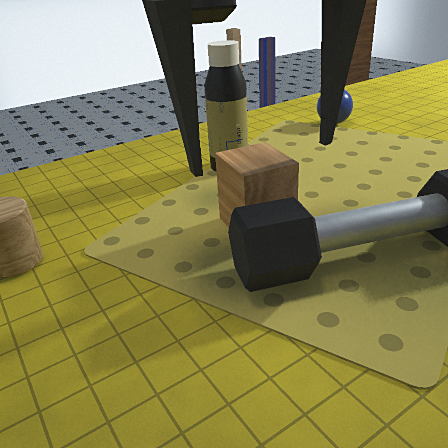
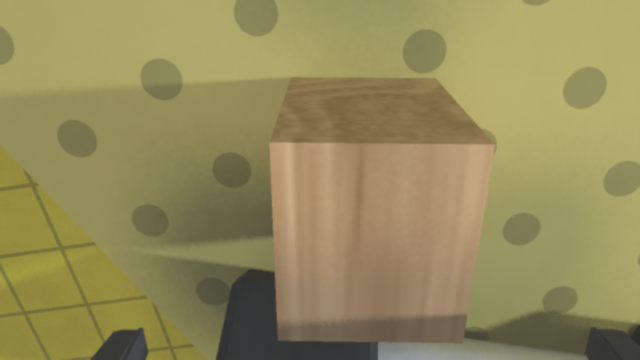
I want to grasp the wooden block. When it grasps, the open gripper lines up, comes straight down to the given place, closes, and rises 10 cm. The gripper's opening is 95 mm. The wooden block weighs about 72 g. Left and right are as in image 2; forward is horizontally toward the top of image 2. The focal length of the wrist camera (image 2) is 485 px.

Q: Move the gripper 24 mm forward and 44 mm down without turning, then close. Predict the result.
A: It's held firmly, and lifts cleanly.

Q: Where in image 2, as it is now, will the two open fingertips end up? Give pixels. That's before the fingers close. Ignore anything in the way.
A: (188, 160) and (531, 157)
